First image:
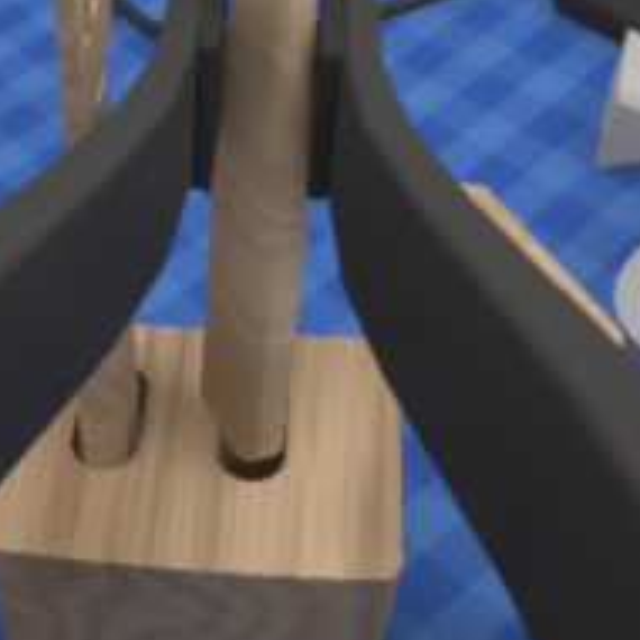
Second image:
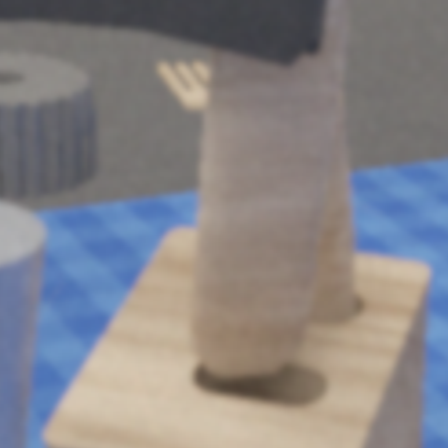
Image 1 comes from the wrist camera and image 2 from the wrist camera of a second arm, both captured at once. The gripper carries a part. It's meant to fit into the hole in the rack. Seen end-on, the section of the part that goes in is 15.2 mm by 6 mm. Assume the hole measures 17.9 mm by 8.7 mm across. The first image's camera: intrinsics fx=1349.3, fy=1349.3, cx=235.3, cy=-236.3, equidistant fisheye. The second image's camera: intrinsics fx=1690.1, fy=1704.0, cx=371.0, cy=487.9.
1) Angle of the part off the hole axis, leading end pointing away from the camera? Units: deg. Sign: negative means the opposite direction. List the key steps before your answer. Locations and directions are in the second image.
Leading end at (245, 365)
30 mm back along its center line: (266, 164)
If it were straight, that would be at (236, 155)
The difference has a component of 7.8 px toward the camera
At about 4.42 px/mm, that's 7.8 / 4.42 = 1.8 mm
Its back end leans asin(1.8 / 30) = 3° that way, so its leading end points away from the camera
Answer: 3

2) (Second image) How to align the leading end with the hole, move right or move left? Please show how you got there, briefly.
Leading end at (245, 365), hole at (259, 380)
Gap along the axis ≈ 0.6 mm
Pushed straight in, it lands at (245, 369)
Its miss has a component of 13.5 px left
Scale that way ≈ 7.87 px/mm
Offset = 13.5 / 7.87 = 1.7 mm
Answer: right

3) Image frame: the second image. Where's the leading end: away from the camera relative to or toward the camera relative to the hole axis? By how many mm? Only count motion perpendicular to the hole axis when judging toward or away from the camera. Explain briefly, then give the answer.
The second image: leading end at (245, 365), hole at (259, 380)
The first image: leading end at (239, 436), hole at (254, 425)
Let g be the gap along the axis, d the offset away from the second image's camera, and s the offset to the right in the second image
s ≈ -1.7 mm
In the second image it looks 2.0 mm out along the axis: 0.8 g + 0.6 d = 2.0
In the first image it looks -1.8 mm across the axis (right is positive): -0.95 d - 0.3 s = -1.8
Solving: g = 0.7 mm, d = 2.4 mm
Answer: away, 2.4 mm

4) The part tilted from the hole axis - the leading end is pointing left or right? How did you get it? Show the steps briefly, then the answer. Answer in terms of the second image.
Leading end at (245, 365)
30 mm back along its center line: (266, 164)
If it were straight, that would be at (236, 155)
The difference has a component of 29.1 px right
At about 8.66 px/mm, that's 29.1 / 8.66 = 3.4 mm
Its back end leans asin(3.4 / 30) = 7° that way, so its leading end points left
Answer: left

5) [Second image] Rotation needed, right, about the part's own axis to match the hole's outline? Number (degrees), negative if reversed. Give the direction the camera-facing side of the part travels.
-32

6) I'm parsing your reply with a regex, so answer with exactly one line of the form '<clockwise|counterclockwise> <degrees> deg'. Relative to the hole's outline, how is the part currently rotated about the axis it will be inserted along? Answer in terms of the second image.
counterclockwise 32 deg

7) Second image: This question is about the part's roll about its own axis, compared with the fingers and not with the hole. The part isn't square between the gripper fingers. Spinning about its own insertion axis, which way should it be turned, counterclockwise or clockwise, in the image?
clockwise

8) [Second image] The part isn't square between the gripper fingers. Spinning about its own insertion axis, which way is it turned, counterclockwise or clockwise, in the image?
counterclockwise
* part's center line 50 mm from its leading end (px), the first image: (264, 121)
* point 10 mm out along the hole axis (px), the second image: (257, 315)
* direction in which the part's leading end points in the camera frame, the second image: [-0.13, 0.72, 0.68]
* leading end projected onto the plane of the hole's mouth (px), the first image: (239, 438)

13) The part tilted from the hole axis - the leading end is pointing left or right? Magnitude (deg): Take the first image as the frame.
left, 1 degree

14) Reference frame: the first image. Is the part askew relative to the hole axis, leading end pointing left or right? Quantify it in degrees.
left, 1 degree
